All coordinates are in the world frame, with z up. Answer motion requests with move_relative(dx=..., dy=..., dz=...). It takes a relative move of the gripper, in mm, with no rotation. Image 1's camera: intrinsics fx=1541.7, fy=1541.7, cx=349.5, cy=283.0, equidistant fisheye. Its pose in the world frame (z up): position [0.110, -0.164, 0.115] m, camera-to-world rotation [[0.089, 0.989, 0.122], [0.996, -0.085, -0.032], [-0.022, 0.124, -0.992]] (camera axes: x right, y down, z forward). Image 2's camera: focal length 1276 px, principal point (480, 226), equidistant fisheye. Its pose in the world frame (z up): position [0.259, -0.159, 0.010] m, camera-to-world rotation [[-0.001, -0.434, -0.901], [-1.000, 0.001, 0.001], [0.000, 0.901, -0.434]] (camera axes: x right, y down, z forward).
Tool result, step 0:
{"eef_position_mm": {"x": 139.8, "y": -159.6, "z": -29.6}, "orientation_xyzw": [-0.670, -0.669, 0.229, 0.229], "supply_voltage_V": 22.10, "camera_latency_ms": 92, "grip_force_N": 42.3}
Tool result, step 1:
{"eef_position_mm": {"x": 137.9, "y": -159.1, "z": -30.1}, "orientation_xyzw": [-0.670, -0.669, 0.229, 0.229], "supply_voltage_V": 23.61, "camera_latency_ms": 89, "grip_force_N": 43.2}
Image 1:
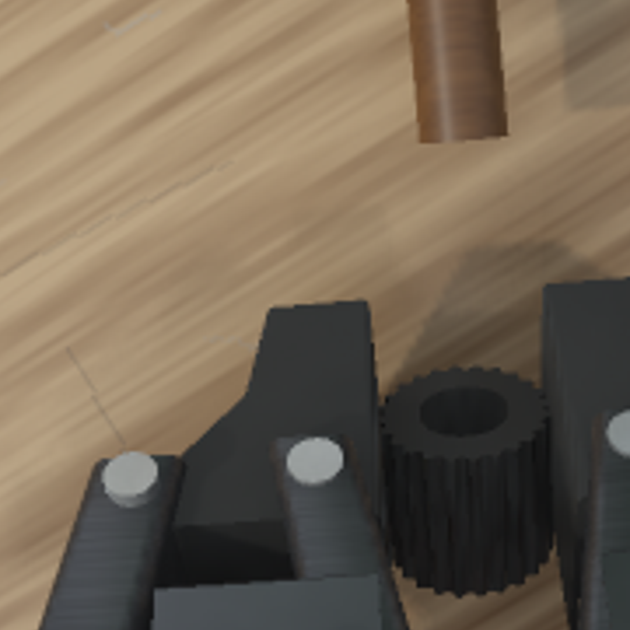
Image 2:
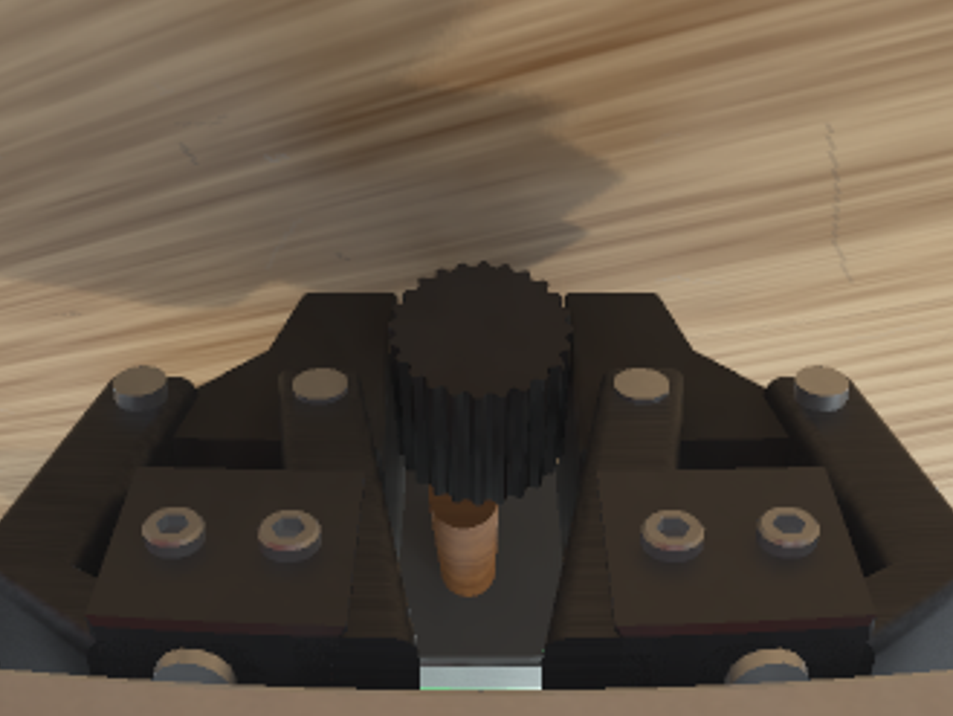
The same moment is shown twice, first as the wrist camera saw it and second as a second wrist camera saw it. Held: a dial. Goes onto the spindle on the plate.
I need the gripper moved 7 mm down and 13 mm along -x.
move_relative(dx=-13.0, dy=0.0, dz=-7.0)

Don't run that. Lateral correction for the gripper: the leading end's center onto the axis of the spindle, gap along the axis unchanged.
move_relative(dx=0.0, dy=2.0, dz=-0.4)

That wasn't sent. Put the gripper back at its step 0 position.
move_relative(dx=1.9, dy=-0.5, dz=0.5)

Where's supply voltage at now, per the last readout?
23.61 V
